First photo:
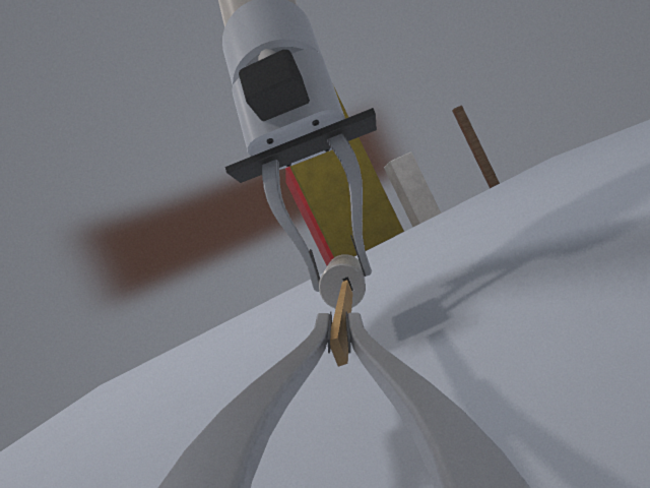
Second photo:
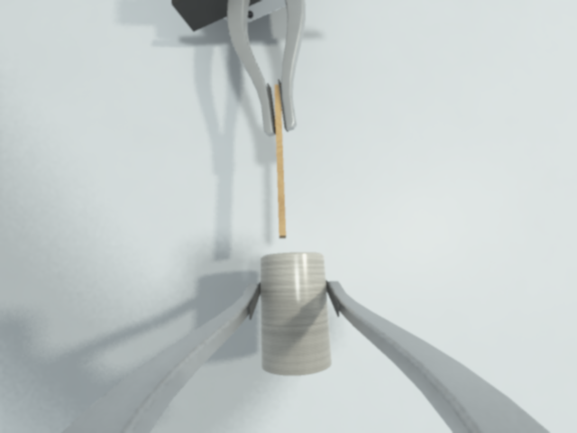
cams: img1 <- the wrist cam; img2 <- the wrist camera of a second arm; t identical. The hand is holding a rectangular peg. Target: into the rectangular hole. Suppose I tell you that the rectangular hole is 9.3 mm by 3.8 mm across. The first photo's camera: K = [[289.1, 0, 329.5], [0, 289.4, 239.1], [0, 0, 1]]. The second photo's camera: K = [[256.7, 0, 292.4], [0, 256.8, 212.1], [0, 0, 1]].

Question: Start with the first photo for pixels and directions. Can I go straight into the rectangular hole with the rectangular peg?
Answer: Yes. It's lined up and straight, so slide it straight in.
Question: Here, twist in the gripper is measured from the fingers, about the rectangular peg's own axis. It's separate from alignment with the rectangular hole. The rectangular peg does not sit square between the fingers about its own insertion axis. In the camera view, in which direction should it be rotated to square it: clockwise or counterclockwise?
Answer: Clockwise
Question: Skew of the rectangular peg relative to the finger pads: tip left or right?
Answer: Right
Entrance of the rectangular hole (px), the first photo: [347, 284]
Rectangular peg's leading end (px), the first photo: [347, 287]
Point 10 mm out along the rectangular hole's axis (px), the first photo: [347, 288]
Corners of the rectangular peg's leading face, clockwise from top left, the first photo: [342, 282], [347, 280], [352, 293], [347, 295]
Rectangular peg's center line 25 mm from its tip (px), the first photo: [345, 300]
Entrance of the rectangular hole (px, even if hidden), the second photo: [283, 255]
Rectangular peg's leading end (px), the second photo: [282, 237]
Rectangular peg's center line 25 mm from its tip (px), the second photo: [280, 186]
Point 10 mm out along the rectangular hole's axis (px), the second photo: [282, 234]
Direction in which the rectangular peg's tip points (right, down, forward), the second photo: [0.04, 0.97, -0.25]
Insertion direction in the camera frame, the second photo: [0.04, 0.97, -0.25]
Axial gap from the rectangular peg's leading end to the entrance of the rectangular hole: 0.009 m
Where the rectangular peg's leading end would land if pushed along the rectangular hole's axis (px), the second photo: [283, 255]
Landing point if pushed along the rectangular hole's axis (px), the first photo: [348, 284]
